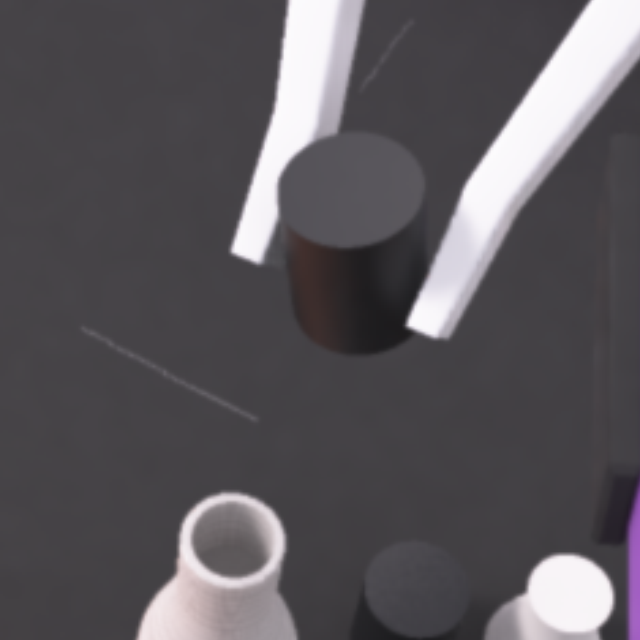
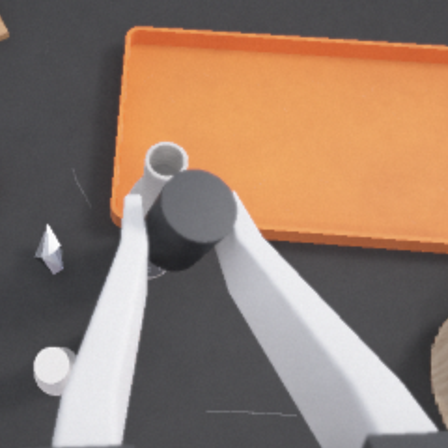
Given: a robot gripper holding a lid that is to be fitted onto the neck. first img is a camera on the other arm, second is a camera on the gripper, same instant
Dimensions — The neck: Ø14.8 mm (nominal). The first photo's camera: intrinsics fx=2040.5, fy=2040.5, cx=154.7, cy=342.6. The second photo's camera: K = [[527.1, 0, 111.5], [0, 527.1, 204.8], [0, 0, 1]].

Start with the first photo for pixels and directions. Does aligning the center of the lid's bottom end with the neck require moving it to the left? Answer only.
yes
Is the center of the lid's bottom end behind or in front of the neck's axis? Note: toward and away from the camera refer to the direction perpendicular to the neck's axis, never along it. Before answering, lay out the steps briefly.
The first photo: leading end at [361, 300], neck at [233, 539]
The second photo: leading end at [170, 238], neck at [166, 160]
Let g be the gap along the axis, d the offset away from the first photo's camera, and s the offset to the right in the first photo
s ≈ 11.7 mm
In the first photo it looks 36.2 mm out along the axis: 0.44 g + 0.9 d - 0.04 s = 36.2
In the second photo it looks -21.9 mm out along the axis: 0.47 g - 0.77 d - 0.43 s = -21.9
Solving: g = 17.1 mm, d = 32.4 mm
So: behind
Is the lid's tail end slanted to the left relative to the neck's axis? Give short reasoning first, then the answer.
Leading end at [361, 300]
20 mm back along its center line: [352, 212]
If it were straight, that would be at [379, 219]
The difference has a component of 27.7 px to the left
At about 7.49 px/mm, that's 27.7 / 7.49 = 3.7 mm
Its tail end leans asin(3.7 / 20) = 11° that way, so its leading end points to the right
So: yes
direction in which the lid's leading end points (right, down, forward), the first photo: [0.14, 0.57, 0.81]
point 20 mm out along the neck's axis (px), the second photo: [172, 130]
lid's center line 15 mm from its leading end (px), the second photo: [187, 219]
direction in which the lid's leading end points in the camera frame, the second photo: [-0.18, 0.39, 0.90]
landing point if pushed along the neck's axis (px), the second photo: [165, 256]
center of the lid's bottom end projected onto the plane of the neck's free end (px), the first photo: [348, 362]
